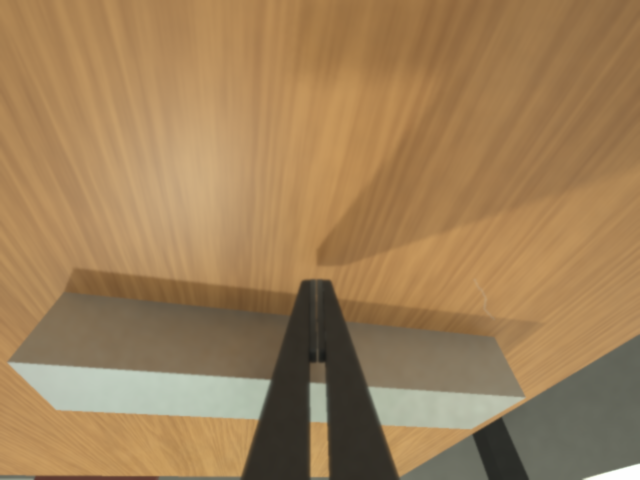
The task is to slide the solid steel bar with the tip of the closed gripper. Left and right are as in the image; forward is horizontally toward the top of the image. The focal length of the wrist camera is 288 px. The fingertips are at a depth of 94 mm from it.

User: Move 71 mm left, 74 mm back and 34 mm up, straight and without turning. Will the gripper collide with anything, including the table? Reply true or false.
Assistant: true

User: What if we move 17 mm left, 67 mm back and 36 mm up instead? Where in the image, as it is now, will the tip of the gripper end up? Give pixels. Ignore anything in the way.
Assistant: (274, 471)

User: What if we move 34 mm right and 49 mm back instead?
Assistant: (395, 355)
